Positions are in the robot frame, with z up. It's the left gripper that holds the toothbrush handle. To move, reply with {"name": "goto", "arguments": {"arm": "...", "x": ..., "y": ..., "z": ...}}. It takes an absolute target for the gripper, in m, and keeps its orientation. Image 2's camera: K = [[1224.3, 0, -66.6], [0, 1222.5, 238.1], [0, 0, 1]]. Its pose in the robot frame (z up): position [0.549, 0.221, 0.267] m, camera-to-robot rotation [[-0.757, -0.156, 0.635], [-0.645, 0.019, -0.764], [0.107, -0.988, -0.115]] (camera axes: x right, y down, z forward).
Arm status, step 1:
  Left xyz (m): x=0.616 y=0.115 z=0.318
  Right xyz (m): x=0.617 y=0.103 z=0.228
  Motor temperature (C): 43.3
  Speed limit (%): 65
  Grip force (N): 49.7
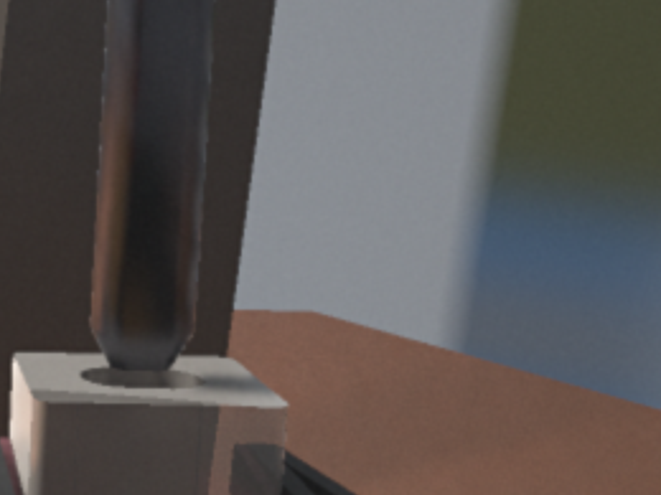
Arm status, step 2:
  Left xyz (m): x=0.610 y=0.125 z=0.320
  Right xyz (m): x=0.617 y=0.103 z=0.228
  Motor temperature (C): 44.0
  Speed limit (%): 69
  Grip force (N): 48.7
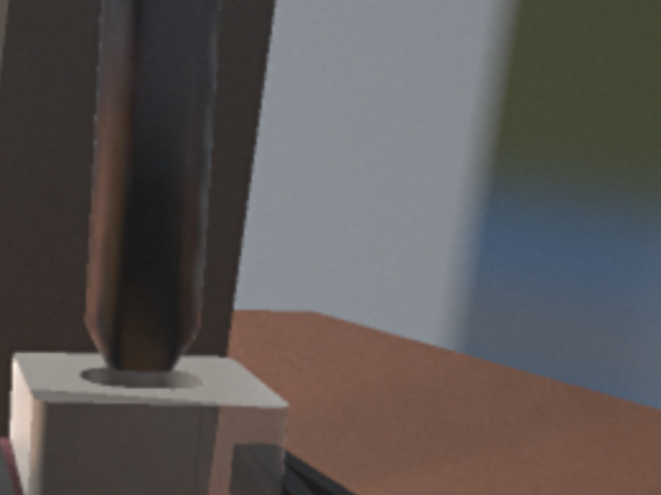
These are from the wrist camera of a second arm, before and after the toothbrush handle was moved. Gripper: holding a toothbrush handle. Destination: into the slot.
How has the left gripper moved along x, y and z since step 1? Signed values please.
x=-0.006 y=0.010 z=0.002
